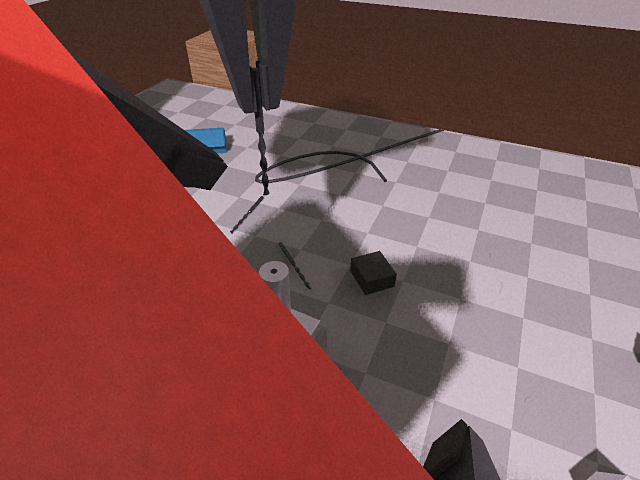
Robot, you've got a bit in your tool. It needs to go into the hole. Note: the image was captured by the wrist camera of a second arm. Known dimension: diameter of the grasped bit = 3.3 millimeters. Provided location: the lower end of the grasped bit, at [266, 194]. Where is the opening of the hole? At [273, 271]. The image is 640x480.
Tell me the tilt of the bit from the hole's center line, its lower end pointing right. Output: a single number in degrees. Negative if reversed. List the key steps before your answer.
Lower end at [266, 194]
50 mm back along its center line: [256, 84]
If it were straight, that would be at [256, 84]
The difference has a component of 0.0 px right
At about 2.68 px/mm, that's 0.0 / 2.68 = 0.0 mm
Its top leans asin(0.0 / 50) = 0° that way
Final answer: 0

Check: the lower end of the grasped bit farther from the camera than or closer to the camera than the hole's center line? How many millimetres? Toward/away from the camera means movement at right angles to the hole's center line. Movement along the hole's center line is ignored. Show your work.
Lower end at [266, 194], hole at [273, 271]
Gap along the axis ≈ 49.9 mm
Pushed straight in, it lands at [273, 272]
Its miss has a component of 1.0 px closer to the camera
Scale that way ≈ 1.34 px/mm
Offset = 1.0 / 1.34 = 0.7 mm
Final answer: closer, 0.7 mm
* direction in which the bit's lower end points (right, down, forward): [0.00, 0.75, 0.66]
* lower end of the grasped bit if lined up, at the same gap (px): [266, 193]
